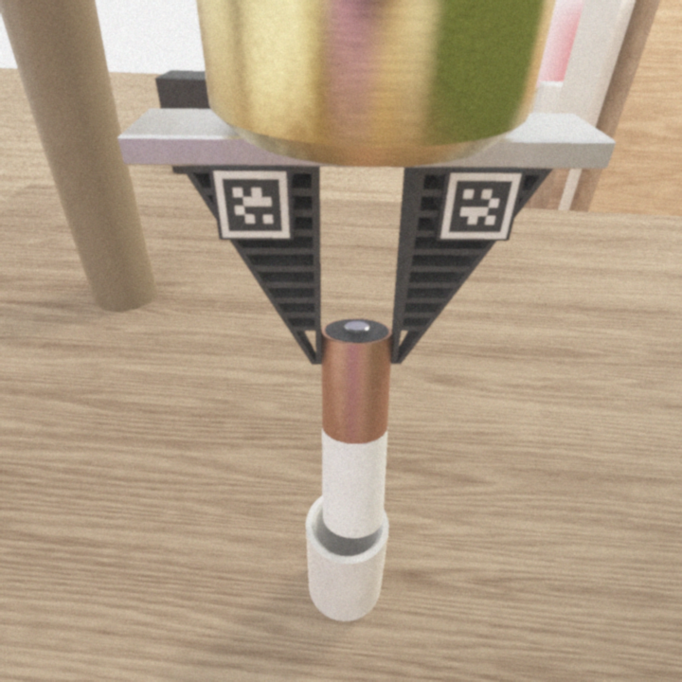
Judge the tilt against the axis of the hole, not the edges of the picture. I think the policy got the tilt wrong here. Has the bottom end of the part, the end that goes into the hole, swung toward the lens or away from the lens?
toward

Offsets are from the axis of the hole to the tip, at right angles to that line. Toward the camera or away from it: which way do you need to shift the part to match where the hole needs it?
Away

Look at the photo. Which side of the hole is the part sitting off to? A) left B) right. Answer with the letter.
B

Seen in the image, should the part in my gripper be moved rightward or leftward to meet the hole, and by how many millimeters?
Leftward, 1.8 mm

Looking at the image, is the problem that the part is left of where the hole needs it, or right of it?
It's right of it.
